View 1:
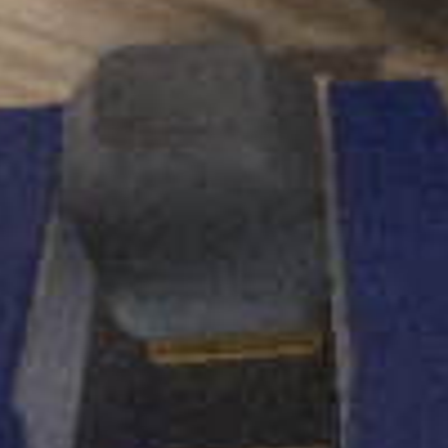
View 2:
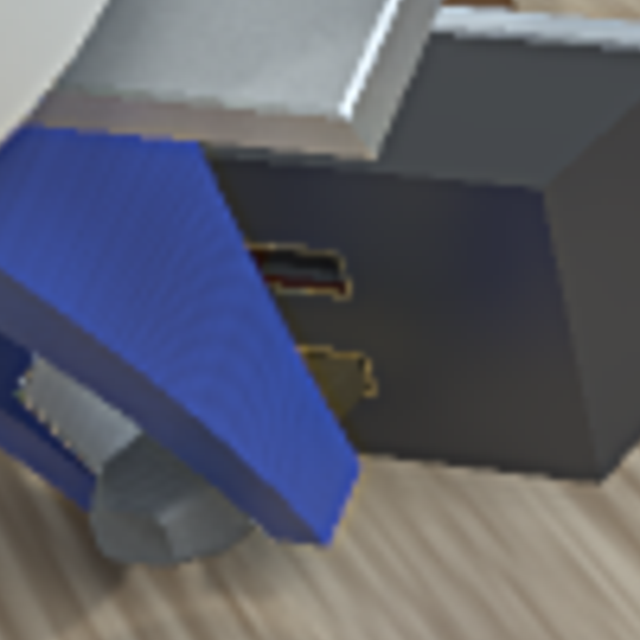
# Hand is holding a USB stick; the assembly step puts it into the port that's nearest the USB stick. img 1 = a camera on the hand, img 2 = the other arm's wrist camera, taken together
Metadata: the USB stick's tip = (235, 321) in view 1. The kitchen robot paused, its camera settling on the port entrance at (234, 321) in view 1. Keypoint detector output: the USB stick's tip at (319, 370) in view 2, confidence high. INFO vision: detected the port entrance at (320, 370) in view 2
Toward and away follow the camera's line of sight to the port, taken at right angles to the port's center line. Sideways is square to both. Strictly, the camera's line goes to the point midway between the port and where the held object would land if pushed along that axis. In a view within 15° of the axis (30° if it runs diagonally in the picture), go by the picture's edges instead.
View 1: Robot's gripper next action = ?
It's lined up and straight, so slide it straight in.
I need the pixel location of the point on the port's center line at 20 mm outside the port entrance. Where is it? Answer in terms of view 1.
(209, 219)
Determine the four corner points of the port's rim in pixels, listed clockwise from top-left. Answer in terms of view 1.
(154, 297), (312, 286), (316, 345), (155, 357)
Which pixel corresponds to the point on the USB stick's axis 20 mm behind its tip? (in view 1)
(210, 218)
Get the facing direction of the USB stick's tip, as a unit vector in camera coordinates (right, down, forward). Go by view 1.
[0.03, 0.50, 0.86]
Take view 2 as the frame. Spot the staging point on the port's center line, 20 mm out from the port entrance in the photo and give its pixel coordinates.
(223, 457)
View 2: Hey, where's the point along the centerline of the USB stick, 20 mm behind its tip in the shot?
(222, 457)
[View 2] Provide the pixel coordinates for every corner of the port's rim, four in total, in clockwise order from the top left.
(268, 346), (363, 357), (372, 394), (278, 382)
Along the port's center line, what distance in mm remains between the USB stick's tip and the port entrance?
0 mm
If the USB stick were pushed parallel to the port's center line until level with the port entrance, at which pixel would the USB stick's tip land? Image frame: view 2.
(320, 370)
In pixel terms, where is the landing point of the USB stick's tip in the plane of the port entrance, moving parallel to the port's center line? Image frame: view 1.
(235, 321)
